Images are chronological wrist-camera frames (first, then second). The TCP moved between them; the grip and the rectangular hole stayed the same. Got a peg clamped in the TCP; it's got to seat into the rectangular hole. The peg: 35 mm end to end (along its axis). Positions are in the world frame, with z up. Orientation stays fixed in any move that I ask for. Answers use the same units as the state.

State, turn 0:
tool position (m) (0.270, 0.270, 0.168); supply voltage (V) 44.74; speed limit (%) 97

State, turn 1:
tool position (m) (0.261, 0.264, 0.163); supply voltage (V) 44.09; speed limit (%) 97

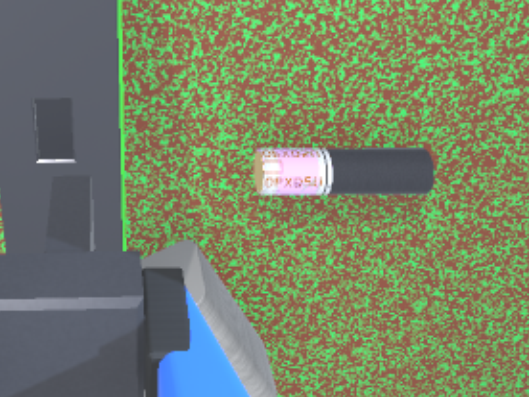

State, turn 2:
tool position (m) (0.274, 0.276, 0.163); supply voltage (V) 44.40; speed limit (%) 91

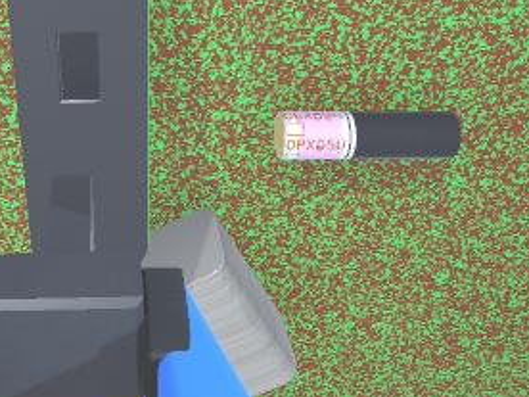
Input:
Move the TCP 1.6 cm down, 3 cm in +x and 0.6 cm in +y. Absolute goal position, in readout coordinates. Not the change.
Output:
(0.304, 0.282, 0.147)
